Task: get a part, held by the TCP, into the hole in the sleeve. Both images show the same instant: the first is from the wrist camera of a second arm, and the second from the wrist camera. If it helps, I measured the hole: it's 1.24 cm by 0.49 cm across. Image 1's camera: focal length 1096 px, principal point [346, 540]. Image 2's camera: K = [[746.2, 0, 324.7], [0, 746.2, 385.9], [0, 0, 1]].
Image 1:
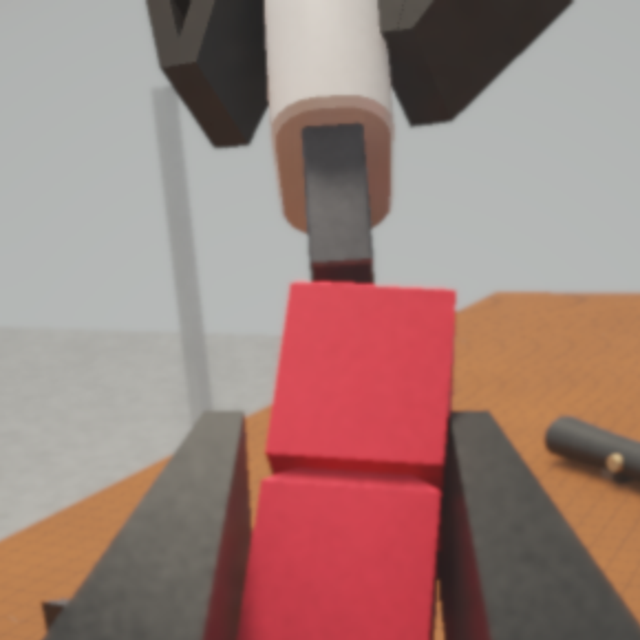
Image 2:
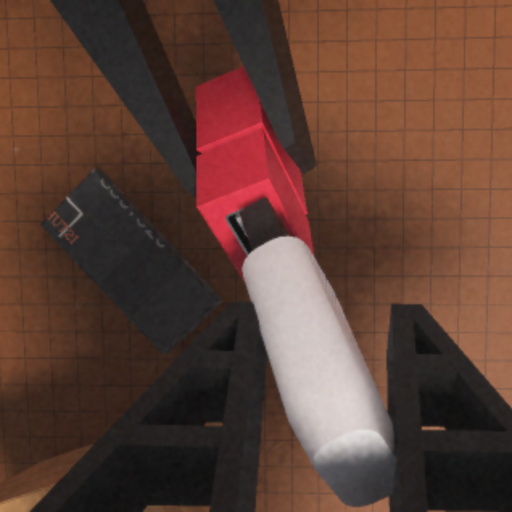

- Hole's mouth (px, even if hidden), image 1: [379, 355]
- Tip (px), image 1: [344, 311]
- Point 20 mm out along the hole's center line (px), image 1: [403, 140]
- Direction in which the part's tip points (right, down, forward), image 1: [0.06, 0.93, -0.35]
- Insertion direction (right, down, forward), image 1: [-0.11, 0.93, -0.36]
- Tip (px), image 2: [271, 234]
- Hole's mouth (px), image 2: [259, 242]
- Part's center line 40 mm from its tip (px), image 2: [348, 438]
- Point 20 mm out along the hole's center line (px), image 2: [268, 339]
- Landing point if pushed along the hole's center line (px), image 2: [270, 224]
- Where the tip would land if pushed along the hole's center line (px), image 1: [341, 336]
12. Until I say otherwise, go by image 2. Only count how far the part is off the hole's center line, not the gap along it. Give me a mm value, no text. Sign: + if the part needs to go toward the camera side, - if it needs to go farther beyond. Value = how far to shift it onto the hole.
-3.0
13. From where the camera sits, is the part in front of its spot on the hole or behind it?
in front
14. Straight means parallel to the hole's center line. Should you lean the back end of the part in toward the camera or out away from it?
away
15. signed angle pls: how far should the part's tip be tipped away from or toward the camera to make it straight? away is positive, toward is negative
-4.3°
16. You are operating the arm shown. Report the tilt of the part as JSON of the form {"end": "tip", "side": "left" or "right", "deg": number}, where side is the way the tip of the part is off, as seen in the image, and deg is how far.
{"end": "tip", "side": "left", "deg": 8.5}
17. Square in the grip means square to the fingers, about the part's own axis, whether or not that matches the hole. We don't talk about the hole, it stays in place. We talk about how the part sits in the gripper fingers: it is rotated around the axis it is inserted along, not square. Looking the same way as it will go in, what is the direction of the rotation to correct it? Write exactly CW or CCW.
CW
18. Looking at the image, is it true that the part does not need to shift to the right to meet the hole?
Yes
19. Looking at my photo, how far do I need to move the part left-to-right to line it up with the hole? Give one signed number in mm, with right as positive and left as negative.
-1.8 mm
